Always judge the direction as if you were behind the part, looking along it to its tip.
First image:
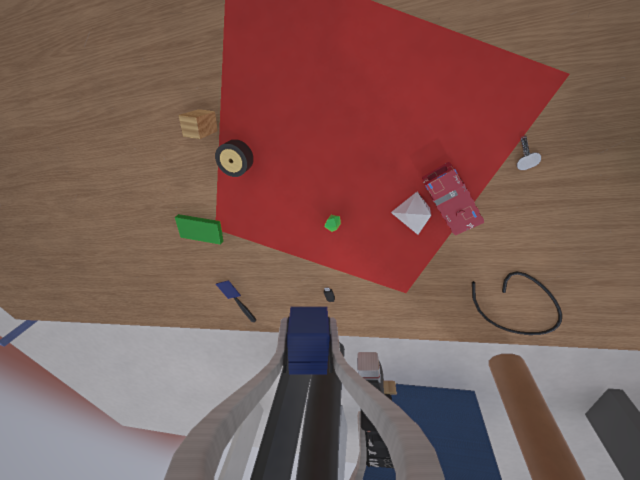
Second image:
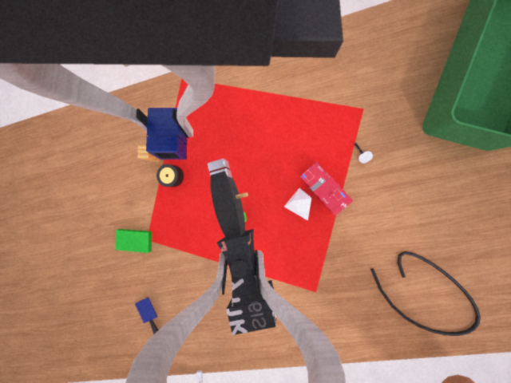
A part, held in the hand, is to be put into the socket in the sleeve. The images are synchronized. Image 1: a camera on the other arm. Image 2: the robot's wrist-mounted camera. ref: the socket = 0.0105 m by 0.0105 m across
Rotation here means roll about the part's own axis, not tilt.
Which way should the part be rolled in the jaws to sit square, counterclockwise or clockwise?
Clockwise
